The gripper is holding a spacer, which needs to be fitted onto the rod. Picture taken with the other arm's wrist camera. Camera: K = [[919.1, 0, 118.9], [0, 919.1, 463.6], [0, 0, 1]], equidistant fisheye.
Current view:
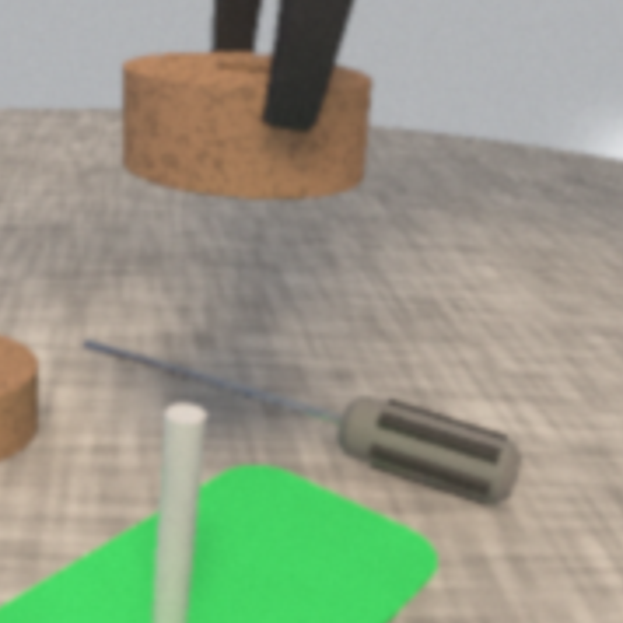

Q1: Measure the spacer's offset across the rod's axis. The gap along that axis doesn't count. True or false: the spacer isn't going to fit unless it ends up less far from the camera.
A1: True

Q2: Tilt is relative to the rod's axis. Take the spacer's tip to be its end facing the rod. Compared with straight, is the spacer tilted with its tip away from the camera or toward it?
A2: It's tilted with its tip away from the camera.

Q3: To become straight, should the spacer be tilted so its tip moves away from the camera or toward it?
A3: It should be tilted so its tip moves toward the camera.

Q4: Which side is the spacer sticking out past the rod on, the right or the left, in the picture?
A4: right
